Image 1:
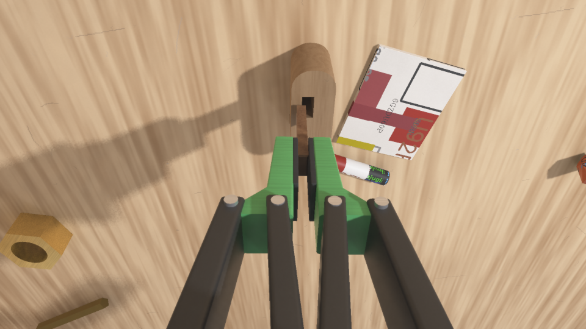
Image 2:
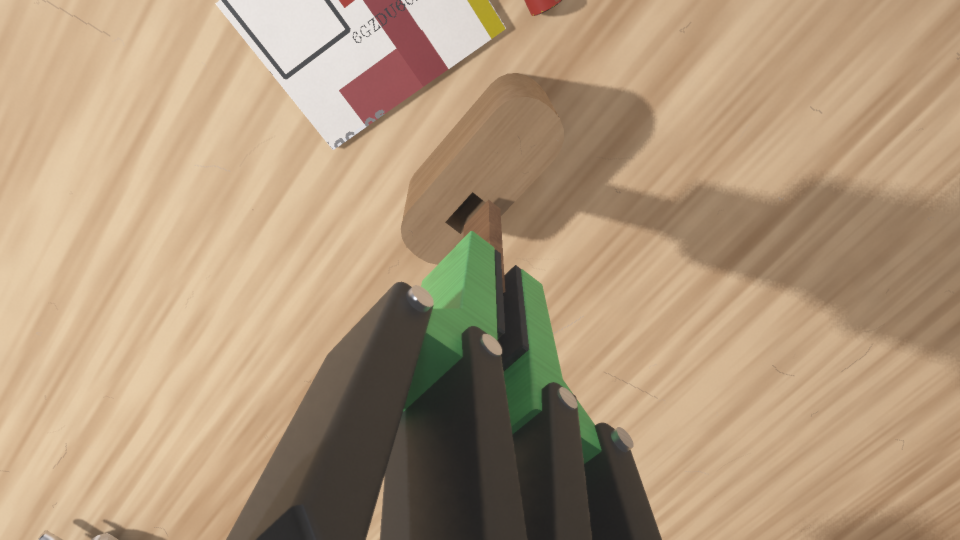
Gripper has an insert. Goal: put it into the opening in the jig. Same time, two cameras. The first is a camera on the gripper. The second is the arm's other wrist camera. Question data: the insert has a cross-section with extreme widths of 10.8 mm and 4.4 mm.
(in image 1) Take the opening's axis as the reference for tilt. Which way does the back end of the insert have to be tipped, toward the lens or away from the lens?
Away from the lens
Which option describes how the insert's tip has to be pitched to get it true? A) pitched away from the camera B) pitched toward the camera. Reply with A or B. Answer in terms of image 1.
B
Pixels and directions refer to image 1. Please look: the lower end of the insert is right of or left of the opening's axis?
left
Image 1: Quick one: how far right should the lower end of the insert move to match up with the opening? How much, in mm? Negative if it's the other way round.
3.7
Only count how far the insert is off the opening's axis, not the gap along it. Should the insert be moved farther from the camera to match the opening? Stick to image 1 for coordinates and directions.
No
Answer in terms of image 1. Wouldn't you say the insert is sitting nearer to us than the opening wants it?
No
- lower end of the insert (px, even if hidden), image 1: (300, 114)
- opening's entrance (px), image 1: (307, 107)
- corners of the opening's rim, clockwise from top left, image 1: (302, 96), (314, 96), (312, 118), (301, 117)
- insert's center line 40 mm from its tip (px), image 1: (302, 160)
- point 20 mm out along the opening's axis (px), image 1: (309, 130)
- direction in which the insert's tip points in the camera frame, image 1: [0.00, -0.58, 0.81]
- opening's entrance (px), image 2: (466, 213)
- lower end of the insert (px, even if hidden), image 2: (481, 216)
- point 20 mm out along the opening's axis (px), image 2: (467, 242)
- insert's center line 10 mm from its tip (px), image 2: (482, 232)
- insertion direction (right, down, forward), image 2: [-0.03, -0.46, 0.89]
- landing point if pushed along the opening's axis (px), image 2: (481, 213)
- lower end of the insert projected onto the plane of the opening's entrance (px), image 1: (300, 112)
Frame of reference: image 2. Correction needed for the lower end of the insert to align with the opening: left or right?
left
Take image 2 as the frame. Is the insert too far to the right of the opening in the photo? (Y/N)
Y
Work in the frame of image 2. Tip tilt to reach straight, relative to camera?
3° away from the camera.
